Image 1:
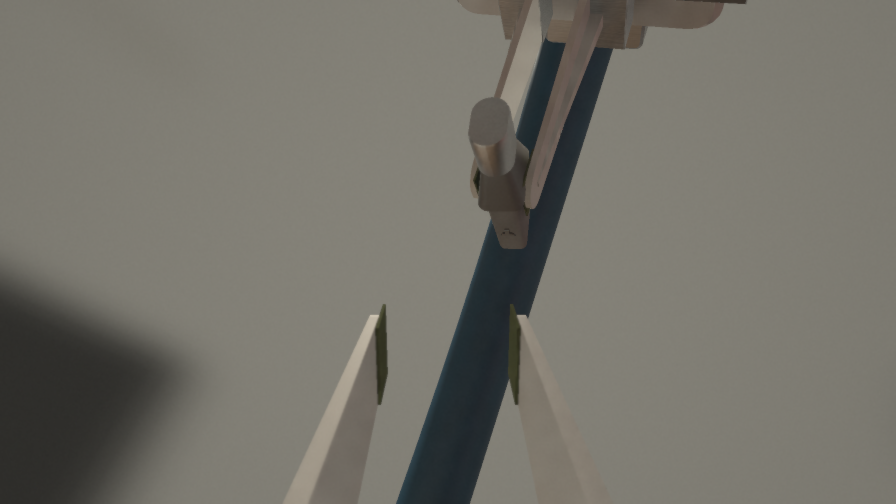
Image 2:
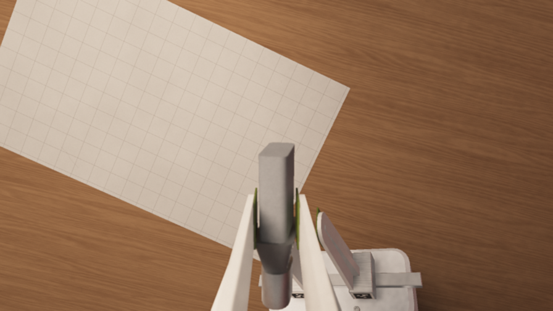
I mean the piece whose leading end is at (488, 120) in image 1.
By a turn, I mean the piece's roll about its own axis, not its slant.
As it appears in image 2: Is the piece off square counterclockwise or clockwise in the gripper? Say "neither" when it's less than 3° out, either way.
Clockwise
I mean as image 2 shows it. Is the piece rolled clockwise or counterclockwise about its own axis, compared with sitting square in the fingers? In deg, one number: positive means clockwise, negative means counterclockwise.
10.8
